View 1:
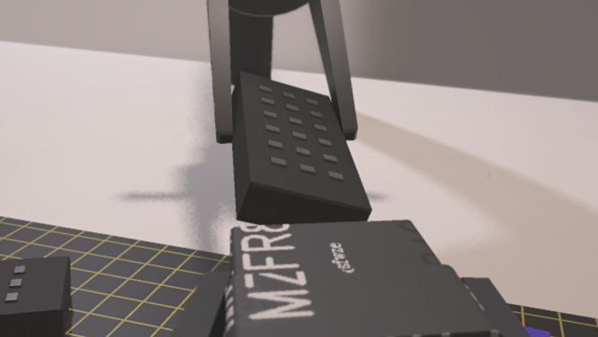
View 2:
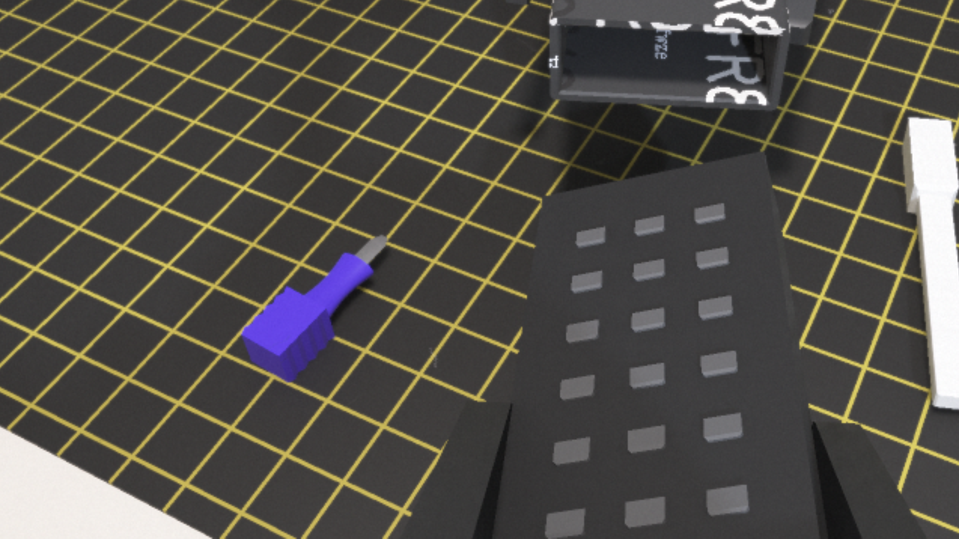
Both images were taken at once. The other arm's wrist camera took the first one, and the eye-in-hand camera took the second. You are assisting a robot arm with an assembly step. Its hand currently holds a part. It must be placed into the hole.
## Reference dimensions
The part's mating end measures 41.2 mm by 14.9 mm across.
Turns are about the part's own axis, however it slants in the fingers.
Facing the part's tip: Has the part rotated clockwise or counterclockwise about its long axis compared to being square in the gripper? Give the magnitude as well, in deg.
clockwise, 17°
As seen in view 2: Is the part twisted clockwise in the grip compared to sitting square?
no
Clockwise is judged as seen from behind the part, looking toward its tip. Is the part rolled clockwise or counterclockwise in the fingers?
counterclockwise
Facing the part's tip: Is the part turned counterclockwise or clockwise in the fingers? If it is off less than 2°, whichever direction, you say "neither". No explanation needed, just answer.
clockwise
